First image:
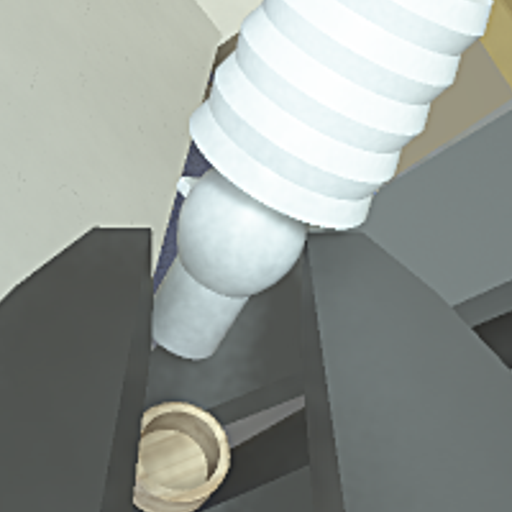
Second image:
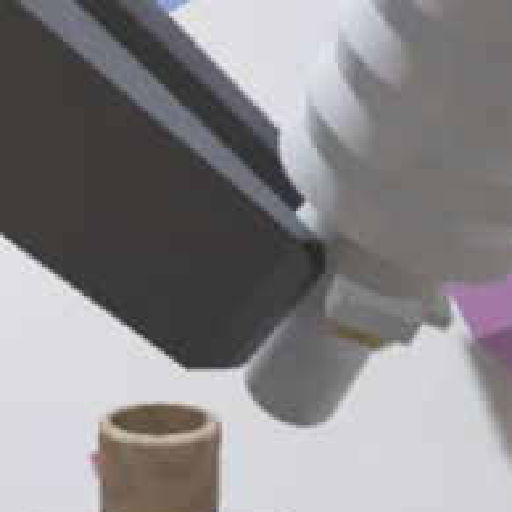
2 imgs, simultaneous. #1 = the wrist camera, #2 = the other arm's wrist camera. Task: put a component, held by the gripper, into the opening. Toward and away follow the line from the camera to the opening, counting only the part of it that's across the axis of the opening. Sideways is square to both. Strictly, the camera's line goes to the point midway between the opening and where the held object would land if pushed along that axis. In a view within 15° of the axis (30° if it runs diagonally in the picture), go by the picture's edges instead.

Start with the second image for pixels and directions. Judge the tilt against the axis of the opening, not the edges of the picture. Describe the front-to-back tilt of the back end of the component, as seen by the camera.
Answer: Leaning toward the camera
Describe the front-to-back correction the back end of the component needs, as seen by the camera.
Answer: Leaning away from the camera
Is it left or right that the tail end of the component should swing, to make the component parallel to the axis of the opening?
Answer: Left
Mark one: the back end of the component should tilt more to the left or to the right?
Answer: left
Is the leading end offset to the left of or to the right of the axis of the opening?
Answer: Right
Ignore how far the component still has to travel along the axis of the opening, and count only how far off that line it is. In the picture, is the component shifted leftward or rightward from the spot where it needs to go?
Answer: It's shifted rightward.
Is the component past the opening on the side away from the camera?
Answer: No
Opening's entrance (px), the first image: [179, 450]
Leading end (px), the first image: [179, 332]
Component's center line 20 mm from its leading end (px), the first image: [261, 194]
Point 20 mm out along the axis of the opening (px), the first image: [215, 394]
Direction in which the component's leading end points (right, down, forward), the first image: [-0.46, 0.79, 0.41]
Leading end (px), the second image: [289, 390]
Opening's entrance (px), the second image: [159, 419]
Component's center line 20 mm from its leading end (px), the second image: [383, 227]
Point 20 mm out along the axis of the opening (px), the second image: [159, 212]
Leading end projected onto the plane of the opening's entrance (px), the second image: [287, 436]
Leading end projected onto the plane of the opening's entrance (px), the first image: [172, 346]
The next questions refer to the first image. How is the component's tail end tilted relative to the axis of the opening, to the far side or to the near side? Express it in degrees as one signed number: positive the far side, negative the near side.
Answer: 33
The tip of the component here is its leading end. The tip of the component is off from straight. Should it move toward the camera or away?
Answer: away
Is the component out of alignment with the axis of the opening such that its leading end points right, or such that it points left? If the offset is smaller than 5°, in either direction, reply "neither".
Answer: neither
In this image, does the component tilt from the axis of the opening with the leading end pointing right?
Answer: No
